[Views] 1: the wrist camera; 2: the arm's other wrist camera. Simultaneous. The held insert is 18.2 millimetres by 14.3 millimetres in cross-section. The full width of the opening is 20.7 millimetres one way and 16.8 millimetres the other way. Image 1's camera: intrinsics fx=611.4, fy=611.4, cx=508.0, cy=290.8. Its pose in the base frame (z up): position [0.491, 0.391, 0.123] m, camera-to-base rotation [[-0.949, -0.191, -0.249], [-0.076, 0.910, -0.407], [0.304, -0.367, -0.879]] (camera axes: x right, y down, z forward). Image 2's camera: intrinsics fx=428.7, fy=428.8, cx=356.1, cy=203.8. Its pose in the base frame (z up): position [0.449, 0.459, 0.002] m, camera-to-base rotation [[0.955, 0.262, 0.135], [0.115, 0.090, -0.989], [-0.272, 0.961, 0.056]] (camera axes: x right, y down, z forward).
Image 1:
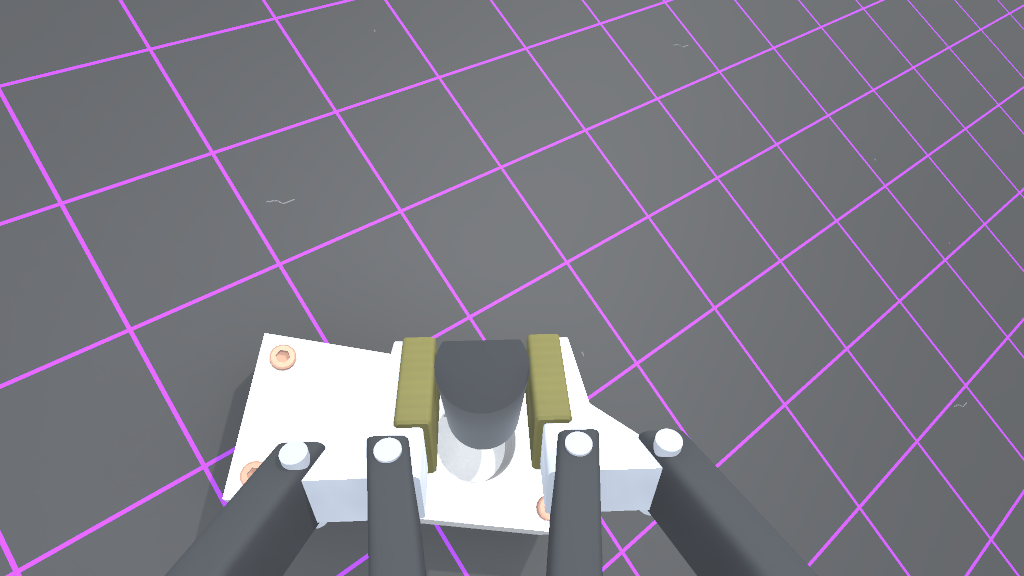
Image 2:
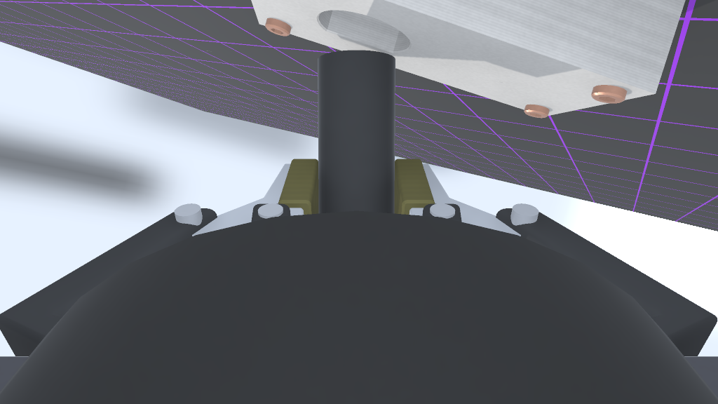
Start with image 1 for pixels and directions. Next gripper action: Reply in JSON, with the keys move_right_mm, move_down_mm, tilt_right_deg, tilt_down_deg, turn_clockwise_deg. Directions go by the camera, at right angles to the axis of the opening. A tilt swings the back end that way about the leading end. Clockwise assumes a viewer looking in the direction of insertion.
{"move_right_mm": -0.2, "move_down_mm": 5.9, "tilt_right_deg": 16, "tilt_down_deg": 1, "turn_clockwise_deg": 7}
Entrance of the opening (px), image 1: (477, 439)
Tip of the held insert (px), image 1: (483, 412)
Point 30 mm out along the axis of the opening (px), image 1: (514, 416)
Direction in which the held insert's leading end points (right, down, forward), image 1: [-0.03, 0.40, 0.91]
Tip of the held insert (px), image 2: (356, 60)
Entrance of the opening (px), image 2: (363, 33)
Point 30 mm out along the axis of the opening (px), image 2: (327, 166)
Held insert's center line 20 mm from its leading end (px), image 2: (356, 147)
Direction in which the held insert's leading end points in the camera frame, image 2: [0.00, -1.00, -0.09]
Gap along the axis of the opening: 4.5 mm
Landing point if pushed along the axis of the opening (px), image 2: (361, 41)
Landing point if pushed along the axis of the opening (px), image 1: (478, 415)
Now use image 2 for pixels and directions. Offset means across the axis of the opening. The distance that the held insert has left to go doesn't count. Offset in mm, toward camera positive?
-5.9 mm
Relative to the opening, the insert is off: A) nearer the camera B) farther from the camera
B
